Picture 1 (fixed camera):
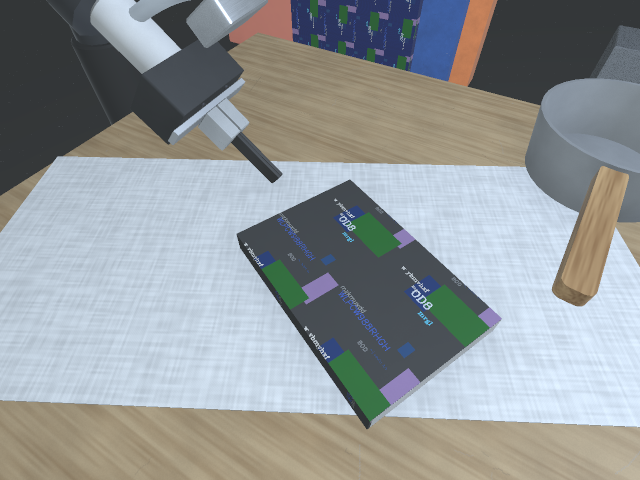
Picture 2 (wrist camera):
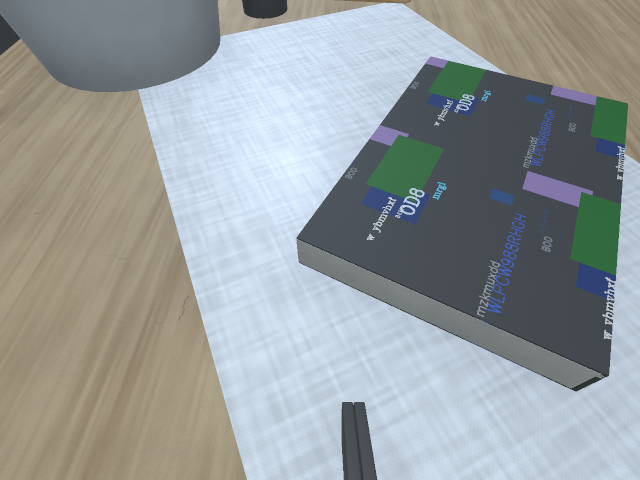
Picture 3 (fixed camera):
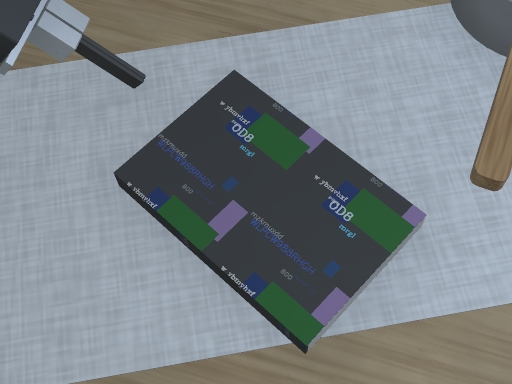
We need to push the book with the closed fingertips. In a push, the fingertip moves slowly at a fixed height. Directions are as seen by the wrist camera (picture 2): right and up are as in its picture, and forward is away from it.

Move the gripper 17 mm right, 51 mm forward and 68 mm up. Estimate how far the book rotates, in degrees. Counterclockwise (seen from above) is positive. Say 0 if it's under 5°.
-11

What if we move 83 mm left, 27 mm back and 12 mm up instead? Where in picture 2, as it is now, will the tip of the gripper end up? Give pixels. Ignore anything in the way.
[54, 426]
